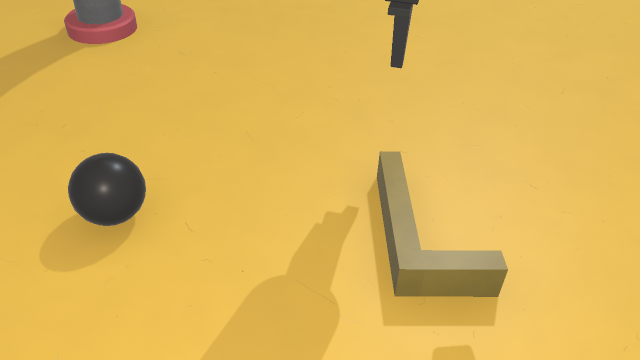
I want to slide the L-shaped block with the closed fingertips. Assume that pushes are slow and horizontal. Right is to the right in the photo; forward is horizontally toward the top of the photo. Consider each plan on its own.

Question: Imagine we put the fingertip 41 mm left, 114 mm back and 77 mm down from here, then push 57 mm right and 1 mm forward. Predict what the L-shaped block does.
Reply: It slides, and turns clockwise by about 15° (seen from above).

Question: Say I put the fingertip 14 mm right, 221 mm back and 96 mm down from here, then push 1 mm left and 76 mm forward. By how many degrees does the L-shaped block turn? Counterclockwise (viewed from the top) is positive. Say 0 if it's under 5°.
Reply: 0

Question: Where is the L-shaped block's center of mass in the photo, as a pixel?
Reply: (415, 232)

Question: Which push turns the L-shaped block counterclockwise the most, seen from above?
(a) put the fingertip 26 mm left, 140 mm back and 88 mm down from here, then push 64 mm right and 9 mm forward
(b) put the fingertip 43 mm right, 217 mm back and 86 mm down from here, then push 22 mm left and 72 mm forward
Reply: (a)

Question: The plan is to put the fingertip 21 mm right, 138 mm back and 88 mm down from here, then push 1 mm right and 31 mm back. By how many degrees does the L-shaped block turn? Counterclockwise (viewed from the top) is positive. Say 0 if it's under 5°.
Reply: 0

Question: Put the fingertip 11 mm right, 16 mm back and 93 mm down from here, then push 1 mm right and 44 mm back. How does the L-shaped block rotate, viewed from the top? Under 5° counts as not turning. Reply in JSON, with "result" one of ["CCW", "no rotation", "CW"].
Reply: {"result": "no rotation"}
